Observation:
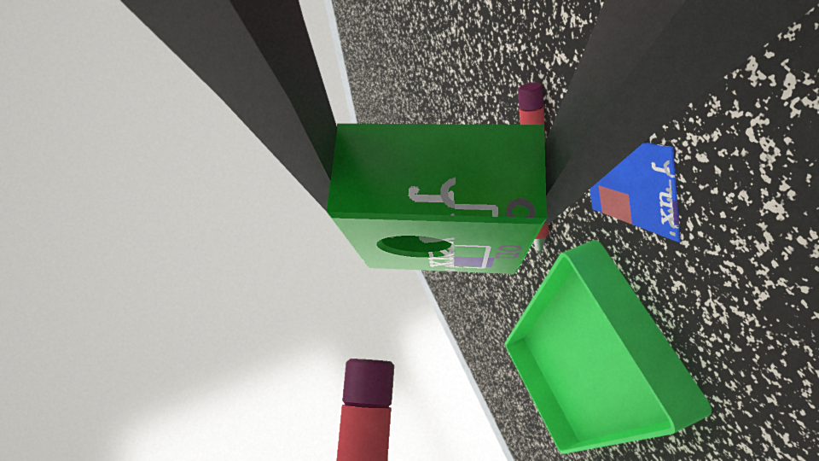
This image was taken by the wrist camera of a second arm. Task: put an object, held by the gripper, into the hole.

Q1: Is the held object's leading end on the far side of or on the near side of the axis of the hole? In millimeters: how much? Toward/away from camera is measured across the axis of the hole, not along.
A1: far side, 18.2 mm
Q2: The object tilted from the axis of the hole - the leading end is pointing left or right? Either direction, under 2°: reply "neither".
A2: neither
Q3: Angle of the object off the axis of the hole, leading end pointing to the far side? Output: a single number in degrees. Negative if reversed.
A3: 0.0
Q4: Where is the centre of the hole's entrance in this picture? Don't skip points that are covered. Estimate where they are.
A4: (416, 247)
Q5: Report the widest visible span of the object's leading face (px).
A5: 41 px
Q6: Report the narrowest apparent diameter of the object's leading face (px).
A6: 1 px
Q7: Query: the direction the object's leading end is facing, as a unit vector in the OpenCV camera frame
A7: [0.06, -0.95, 0.30]
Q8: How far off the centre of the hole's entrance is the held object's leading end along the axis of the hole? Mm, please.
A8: 28.9 mm
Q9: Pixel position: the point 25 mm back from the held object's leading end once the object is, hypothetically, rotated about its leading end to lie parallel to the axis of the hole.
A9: (362, 457)
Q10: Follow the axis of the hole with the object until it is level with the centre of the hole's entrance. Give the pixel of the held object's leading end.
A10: (379, 260)
